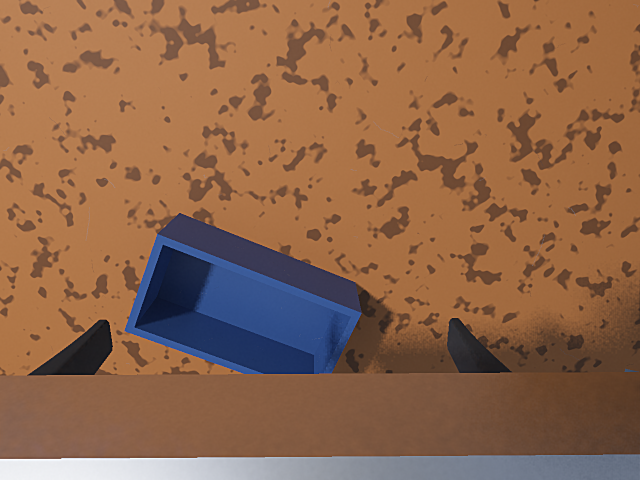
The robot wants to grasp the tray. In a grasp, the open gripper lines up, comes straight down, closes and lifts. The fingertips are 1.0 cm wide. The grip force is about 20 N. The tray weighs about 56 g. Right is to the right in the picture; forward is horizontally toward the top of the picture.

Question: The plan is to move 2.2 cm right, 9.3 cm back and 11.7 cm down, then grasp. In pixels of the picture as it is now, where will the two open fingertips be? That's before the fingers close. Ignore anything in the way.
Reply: (252, 378) and (420, 377)

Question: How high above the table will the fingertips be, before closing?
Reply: 1.6 cm

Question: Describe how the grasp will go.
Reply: A finger catches its edge, and pushes it aside.

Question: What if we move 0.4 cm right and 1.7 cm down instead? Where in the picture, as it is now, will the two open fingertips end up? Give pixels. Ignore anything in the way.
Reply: (144, 309) and (446, 307)

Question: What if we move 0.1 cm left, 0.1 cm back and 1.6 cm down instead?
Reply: (127, 311) and (430, 310)

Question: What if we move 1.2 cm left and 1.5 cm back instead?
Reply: (76, 380) and (402, 378)

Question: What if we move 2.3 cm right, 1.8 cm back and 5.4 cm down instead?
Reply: (227, 308) and (466, 307)

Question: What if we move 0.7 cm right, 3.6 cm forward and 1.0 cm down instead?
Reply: (131, 205) and (472, 205)

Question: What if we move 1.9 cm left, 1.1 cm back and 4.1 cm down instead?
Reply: (107, 307) and (366, 306)

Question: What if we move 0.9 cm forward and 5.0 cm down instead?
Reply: (160, 248) and (415, 247)
